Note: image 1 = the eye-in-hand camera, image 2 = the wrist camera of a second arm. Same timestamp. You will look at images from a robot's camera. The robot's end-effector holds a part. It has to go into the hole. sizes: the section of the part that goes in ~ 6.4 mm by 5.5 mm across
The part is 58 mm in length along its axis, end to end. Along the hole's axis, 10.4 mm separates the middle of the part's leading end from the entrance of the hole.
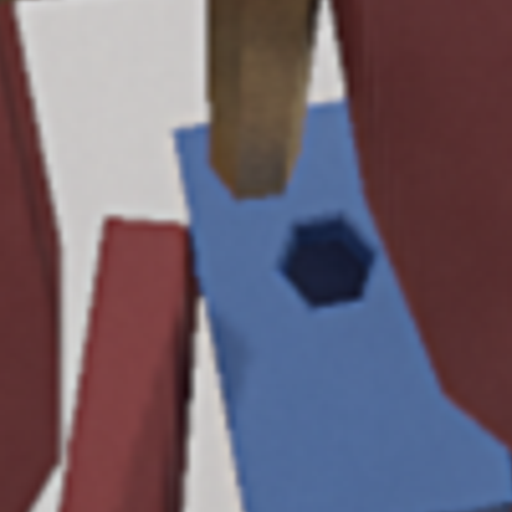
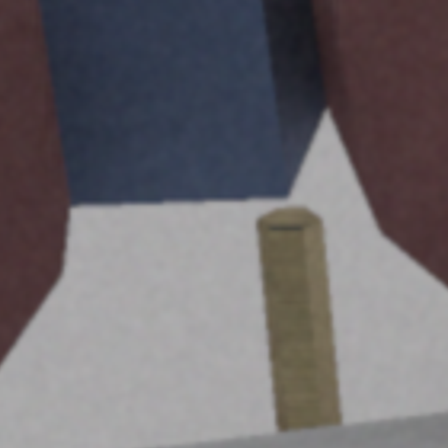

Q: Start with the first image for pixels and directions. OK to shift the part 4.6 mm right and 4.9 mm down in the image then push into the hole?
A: Not yet. Tilt the part's tail end 2° left, pivoting on its leading end. Twist it 3° counterclockwise, as seen from its tail end. Then make that move, and slide it straight in.
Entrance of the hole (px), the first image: [327, 262]
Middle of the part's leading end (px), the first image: [253, 159]
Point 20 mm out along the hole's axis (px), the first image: [327, 199]
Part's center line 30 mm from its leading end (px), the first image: [261, 42]
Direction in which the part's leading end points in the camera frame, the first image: [0.10, 0.39, 0.91]
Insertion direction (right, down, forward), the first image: [0.14, 0.41, 0.90]
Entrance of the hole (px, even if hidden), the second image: [221, 131]
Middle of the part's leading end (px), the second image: [288, 215]
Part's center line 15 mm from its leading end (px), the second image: [303, 368]
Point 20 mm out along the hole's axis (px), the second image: [251, 340]
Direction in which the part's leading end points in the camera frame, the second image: [-0.11, -0.99, -0.10]
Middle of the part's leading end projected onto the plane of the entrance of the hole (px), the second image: [273, 109]
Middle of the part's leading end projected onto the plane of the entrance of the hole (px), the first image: [257, 194]
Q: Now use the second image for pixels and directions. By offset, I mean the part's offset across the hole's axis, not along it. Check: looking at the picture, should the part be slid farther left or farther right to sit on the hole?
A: Farther left
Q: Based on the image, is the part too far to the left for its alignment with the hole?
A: No
